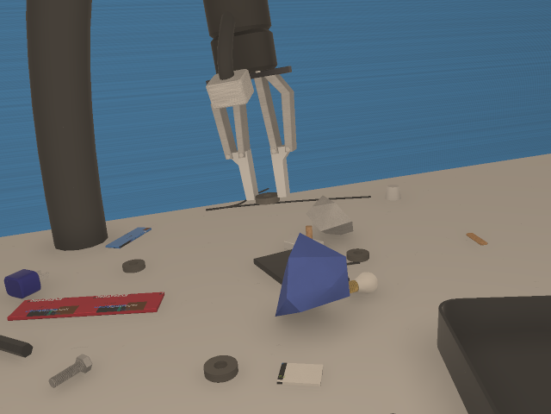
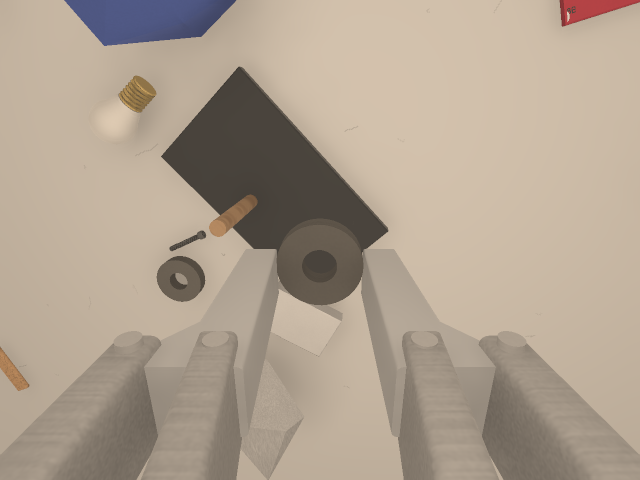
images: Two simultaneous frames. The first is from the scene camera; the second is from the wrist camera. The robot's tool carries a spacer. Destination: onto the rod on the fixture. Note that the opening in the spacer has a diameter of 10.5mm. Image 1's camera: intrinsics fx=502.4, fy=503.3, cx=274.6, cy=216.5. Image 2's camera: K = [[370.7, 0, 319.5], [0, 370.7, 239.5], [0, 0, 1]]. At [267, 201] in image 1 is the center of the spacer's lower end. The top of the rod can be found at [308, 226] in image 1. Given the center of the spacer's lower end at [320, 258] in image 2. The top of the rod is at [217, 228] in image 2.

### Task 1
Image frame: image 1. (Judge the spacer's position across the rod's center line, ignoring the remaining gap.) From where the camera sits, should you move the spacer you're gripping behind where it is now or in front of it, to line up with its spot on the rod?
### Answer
In front
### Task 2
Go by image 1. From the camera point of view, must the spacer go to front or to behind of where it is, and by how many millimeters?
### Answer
To front, 12 mm
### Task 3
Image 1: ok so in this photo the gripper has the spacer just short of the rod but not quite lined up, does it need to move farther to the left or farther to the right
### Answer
farther to the right
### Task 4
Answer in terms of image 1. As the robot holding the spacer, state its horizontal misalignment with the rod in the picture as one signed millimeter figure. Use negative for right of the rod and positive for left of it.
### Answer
+42 mm
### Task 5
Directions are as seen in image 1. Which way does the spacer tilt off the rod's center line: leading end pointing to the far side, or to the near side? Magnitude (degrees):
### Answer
0.9° to the near side
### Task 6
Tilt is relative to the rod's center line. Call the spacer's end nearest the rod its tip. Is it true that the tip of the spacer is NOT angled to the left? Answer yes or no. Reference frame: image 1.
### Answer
yes
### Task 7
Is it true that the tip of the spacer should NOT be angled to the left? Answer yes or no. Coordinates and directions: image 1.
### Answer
no
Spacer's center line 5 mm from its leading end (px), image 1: [267, 196]
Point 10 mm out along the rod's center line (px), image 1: [308, 217]
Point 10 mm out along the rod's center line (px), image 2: [207, 236]
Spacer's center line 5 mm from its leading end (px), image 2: [319, 264]
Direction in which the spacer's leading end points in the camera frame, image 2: [0.05, -0.33, 0.94]
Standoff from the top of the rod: 27 mm
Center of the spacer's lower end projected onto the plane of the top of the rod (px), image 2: [328, 231]
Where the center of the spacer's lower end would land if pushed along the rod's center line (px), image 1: [269, 225]
